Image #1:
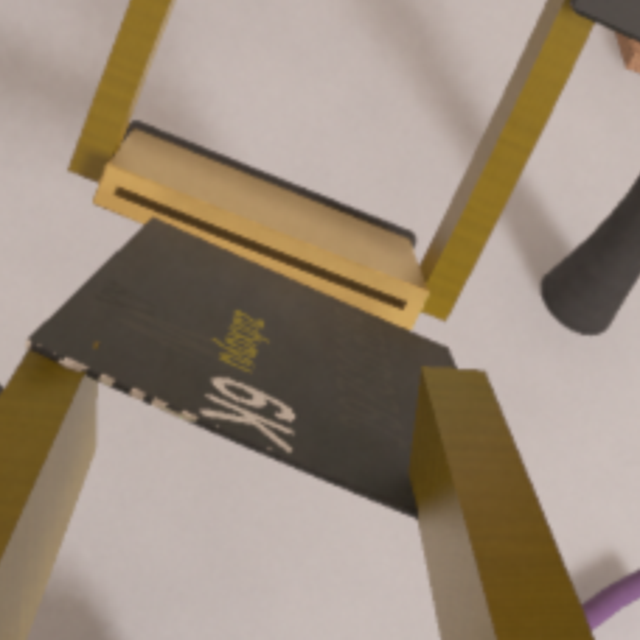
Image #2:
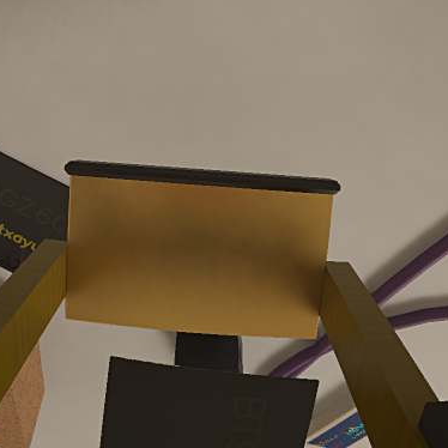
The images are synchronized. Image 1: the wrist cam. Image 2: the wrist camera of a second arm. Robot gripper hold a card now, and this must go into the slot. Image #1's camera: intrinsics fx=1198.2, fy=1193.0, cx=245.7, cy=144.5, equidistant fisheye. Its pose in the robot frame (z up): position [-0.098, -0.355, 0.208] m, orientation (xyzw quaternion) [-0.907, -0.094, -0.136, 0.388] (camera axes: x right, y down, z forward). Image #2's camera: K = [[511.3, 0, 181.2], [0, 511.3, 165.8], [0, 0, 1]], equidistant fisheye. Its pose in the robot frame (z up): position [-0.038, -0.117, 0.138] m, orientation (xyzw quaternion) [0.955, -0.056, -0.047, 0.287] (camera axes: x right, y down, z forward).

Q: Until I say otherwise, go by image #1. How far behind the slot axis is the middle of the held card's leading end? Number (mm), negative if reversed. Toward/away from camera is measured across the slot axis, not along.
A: 2.7
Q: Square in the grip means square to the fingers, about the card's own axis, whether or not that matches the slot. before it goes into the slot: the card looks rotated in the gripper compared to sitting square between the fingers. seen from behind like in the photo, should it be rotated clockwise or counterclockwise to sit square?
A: counterclockwise
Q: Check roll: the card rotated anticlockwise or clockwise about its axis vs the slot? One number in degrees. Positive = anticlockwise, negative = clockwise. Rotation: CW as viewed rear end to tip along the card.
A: -1
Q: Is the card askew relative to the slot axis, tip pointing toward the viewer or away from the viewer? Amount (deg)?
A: 6° away
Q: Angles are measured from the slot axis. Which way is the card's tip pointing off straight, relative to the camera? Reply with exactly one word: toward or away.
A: away
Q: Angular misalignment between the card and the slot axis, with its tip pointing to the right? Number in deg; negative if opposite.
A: 2
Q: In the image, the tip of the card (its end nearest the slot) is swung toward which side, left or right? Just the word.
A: right
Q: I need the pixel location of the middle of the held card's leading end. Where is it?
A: [300, 285]
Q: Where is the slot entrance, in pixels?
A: [261, 249]
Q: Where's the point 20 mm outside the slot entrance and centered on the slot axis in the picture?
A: [258, 282]
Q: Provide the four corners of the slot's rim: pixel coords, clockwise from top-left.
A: [119, 186], [404, 300], [400, 309], [115, 196]
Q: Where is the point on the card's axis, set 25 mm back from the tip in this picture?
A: [297, 318]
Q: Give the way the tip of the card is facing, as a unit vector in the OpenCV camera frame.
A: [0.06, -0.08, 0.99]
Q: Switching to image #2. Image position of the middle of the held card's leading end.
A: [216, 370]
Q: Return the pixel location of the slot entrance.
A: [190, 327]
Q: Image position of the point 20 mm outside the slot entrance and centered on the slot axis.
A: [184, 397]
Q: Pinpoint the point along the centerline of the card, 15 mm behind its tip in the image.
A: [207, 422]
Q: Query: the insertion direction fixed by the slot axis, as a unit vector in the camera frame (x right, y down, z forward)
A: [0.07, -1.00, -0.05]
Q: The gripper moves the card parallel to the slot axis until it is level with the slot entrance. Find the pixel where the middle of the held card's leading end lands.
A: [220, 329]
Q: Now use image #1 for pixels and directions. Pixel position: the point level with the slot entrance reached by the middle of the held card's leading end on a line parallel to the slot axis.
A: [300, 265]
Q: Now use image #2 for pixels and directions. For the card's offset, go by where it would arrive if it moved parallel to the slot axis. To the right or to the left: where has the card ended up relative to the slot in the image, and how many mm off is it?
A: To the right, 7.4 mm
